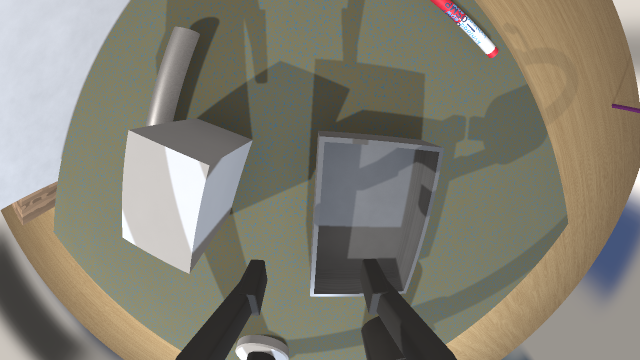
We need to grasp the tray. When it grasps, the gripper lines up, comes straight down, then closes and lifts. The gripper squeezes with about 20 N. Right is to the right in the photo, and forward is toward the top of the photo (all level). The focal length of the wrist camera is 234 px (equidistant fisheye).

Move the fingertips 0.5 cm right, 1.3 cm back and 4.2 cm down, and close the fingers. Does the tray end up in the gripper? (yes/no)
no

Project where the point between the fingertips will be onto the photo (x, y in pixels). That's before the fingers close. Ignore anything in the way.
[318, 252]

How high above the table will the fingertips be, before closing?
5.2 cm

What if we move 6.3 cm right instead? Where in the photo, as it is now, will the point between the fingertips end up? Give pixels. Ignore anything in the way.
[401, 266]

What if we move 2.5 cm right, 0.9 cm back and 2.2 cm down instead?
[345, 261]

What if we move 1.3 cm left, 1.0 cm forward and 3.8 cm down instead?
[297, 231]

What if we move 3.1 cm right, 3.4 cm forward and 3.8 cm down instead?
[352, 204]

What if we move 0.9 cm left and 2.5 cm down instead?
[301, 251]

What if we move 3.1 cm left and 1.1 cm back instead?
[271, 282]

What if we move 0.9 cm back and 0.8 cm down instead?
[313, 273]

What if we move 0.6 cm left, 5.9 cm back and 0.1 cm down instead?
[308, 322]
